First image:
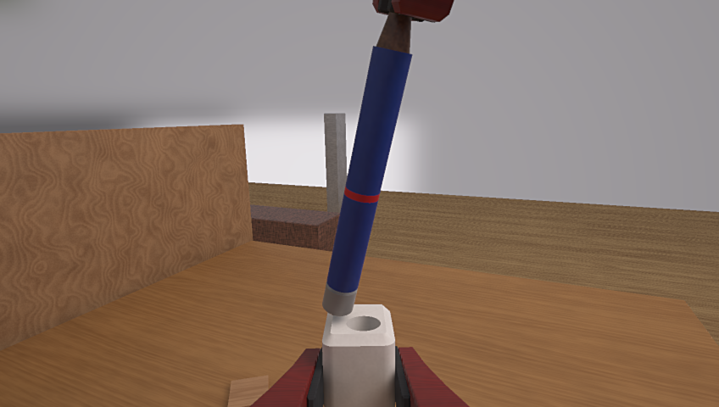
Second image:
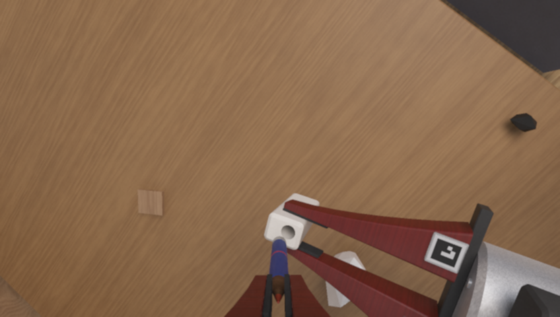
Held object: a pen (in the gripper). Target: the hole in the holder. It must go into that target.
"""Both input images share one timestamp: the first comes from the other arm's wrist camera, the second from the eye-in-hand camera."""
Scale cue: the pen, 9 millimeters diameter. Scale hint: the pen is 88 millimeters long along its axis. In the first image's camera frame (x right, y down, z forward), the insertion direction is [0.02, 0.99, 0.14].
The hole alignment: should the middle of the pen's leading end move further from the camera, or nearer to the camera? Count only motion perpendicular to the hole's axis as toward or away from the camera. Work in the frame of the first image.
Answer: Nearer
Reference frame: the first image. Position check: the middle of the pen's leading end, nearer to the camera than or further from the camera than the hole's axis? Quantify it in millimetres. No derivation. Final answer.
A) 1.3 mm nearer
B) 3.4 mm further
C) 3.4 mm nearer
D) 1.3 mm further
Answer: B
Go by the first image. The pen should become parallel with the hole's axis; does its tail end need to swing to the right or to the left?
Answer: Left
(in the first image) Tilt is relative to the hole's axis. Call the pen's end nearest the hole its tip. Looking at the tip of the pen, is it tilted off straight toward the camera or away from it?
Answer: Away
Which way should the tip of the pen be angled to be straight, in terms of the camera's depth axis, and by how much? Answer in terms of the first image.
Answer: Toward the camera, 14.7°
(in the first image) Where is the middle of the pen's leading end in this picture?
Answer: (337, 308)
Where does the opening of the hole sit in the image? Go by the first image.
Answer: (363, 323)
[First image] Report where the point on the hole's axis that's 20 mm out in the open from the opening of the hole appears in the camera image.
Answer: (362, 254)
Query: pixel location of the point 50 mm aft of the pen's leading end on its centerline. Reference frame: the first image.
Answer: (373, 140)
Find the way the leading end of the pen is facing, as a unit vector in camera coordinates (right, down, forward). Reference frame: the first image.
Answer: [-0.20, 0.91, 0.37]
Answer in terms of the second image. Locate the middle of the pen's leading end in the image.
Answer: (279, 242)
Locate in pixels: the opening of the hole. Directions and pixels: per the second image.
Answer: (288, 232)
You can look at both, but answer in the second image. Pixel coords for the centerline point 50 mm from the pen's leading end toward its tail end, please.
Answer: (278, 268)
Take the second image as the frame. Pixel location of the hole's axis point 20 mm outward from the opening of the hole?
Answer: (279, 243)
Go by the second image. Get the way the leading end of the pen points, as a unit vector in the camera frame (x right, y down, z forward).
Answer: [0.00, 0.03, 1.00]
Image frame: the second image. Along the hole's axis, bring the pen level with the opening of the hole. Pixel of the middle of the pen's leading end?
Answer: (280, 241)
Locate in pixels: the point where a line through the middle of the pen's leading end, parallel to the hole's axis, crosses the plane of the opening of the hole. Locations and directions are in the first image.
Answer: (337, 318)
